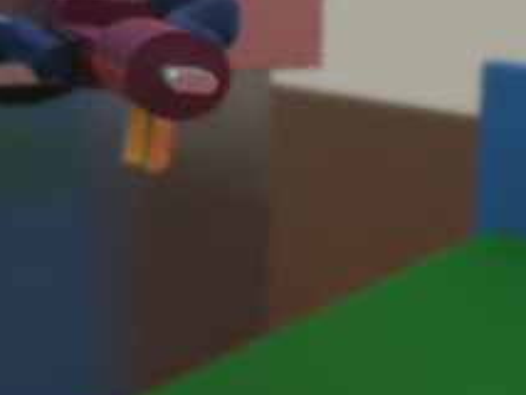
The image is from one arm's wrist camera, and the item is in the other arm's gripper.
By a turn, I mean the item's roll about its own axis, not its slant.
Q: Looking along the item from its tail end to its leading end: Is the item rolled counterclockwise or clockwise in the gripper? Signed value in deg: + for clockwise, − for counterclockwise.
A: -8
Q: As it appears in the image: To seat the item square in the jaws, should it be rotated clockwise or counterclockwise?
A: Counterclockwise
